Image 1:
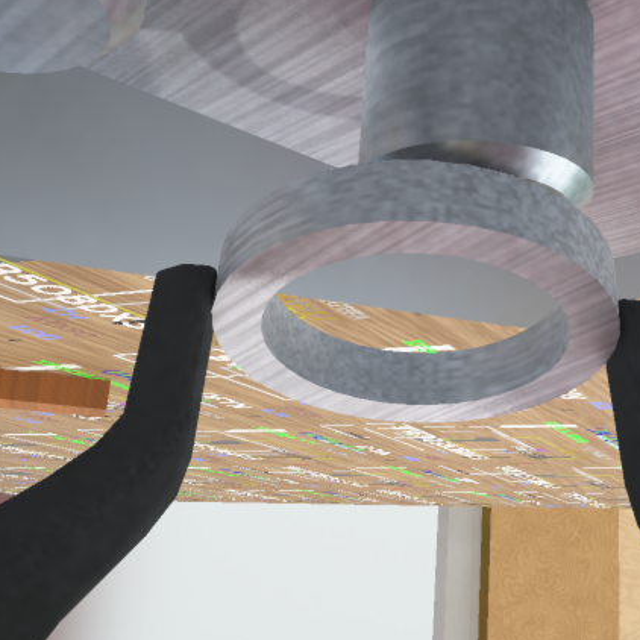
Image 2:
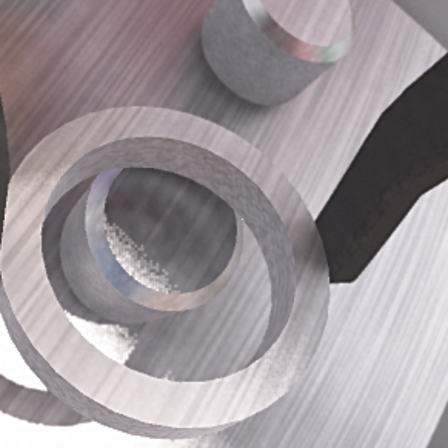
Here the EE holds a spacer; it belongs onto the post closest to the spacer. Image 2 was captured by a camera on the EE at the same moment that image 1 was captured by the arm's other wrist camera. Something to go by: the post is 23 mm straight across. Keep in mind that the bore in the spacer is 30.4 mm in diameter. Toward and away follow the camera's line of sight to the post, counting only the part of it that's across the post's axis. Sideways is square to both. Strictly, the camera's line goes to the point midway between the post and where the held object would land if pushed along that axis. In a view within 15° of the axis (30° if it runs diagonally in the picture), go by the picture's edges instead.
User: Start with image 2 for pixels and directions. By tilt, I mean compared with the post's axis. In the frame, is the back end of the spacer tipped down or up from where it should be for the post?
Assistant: up
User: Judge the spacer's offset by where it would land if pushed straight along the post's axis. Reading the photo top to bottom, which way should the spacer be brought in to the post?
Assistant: Toward the top
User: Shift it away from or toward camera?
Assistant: Away
